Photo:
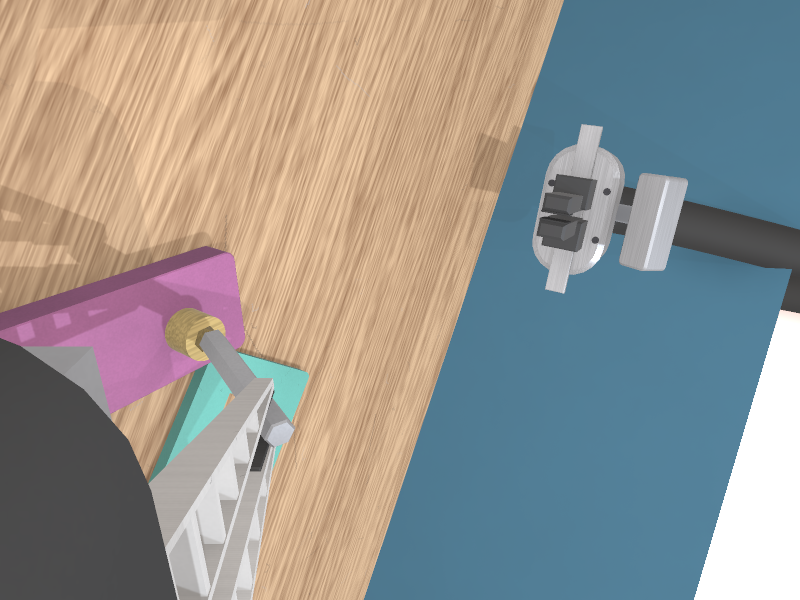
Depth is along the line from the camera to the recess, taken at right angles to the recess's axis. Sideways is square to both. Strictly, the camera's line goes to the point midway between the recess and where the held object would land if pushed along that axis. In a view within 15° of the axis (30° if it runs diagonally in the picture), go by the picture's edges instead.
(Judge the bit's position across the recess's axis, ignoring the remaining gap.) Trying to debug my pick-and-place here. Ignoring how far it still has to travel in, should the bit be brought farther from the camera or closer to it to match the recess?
Farther
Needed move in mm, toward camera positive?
-2.4 mm
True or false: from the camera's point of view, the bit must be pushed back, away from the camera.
True
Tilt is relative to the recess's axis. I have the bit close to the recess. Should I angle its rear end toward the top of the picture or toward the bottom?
Top
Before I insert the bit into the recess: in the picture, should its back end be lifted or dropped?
Lifted
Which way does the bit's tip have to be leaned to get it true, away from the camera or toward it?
Toward
